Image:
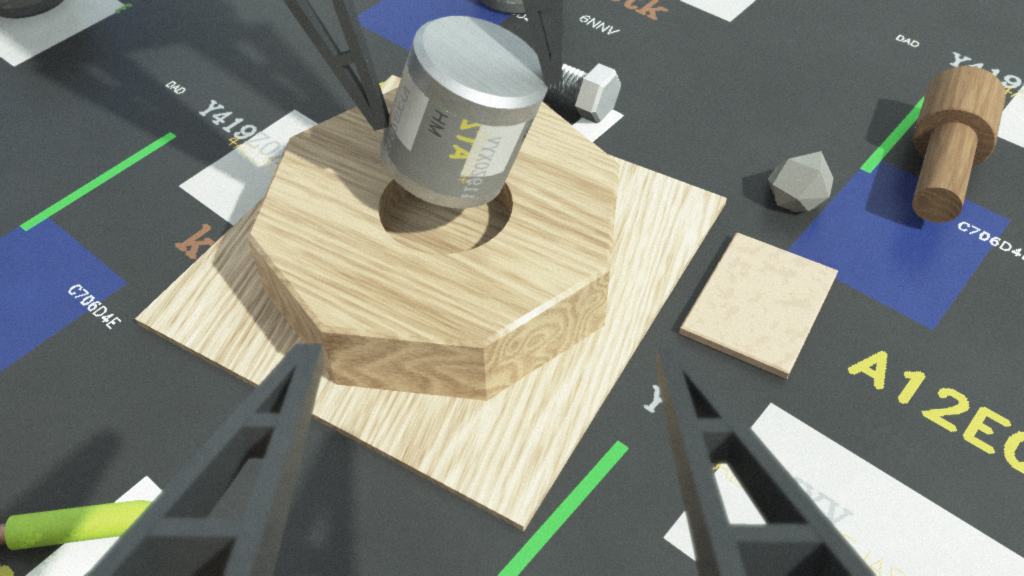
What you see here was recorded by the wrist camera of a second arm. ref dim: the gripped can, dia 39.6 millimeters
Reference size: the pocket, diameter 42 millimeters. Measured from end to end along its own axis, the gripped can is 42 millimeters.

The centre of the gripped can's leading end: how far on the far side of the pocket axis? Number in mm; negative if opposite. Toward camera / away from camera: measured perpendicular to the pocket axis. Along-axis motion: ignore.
6.3
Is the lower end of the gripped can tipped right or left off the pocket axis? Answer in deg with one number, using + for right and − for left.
-21
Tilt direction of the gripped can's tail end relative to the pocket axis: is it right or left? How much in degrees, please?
21 degrees right
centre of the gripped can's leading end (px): [441, 166]
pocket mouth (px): [445, 204]
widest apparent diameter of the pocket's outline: 135 px
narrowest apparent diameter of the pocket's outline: 95 px
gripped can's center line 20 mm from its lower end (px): [460, 116]
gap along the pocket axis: 10.2 mm
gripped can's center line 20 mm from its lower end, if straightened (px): [436, 115]
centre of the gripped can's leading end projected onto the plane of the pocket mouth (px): [443, 190]
